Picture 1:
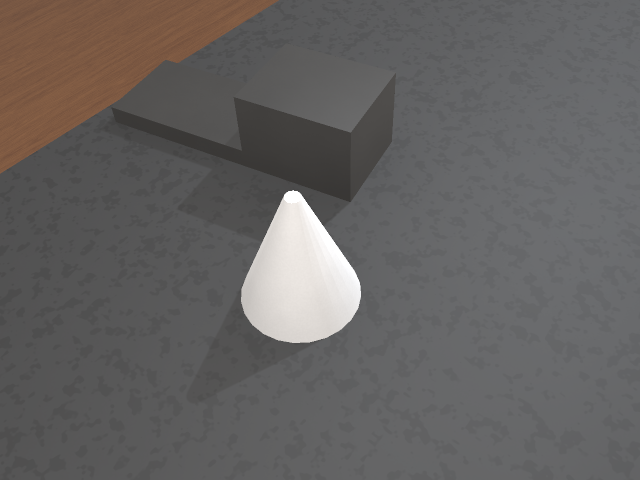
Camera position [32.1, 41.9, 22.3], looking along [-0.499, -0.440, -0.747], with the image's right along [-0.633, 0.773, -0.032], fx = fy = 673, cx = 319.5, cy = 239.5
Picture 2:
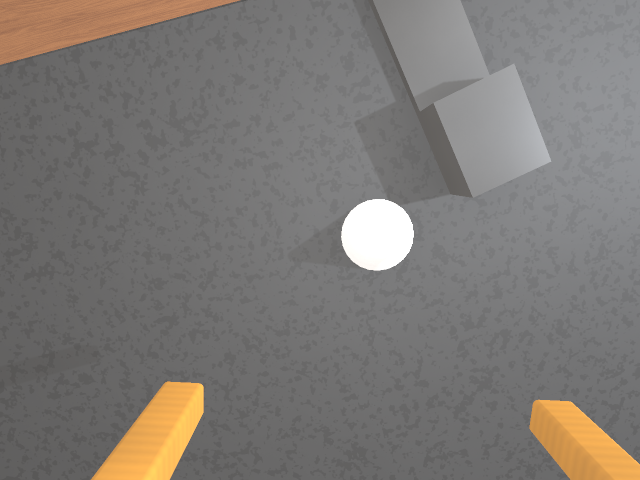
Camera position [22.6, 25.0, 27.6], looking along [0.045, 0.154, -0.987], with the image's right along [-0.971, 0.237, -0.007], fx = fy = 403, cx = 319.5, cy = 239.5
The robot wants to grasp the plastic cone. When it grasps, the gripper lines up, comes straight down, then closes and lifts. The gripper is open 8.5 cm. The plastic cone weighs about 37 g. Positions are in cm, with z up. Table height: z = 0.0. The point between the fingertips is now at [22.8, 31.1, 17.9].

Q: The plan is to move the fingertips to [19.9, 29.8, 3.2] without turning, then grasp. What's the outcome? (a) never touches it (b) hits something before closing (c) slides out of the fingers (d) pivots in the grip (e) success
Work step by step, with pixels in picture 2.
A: Open fingertips: [313, 238] and [452, 245]
Their height above the table: 3.2 cm
Way in: clear.
The fingers overlap it by 2.3 cm from their tips.
Width at the pads: 2.3 cm
Once gripped, the pads press on it about 20° from head-on.
Weight: about 37 g
Center of mass: [380, 238], 0.1 cm horizontally from the middle of where it's gripped
The pads can hold that.
Answer: e
